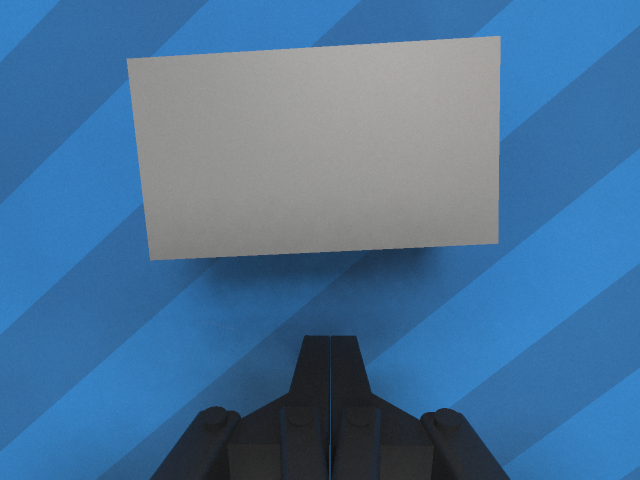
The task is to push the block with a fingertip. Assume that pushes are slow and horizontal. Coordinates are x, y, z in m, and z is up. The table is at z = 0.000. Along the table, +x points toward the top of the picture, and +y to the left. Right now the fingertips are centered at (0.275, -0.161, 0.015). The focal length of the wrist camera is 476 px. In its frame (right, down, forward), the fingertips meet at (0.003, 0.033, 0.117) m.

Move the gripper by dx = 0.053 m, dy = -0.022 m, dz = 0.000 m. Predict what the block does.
It slides, and turns counterclockwise by about 20° (seen from above).

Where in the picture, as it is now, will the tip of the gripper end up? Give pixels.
(426, 156)

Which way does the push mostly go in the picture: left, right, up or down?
up

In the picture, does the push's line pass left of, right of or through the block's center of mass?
Right of it

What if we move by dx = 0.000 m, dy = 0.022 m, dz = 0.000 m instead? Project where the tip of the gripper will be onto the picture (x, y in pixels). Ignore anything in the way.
(240, 374)

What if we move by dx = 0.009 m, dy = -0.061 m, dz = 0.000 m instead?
(584, 342)

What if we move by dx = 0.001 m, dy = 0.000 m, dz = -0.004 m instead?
(330, 364)

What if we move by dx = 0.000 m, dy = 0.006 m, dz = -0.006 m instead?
(308, 364)
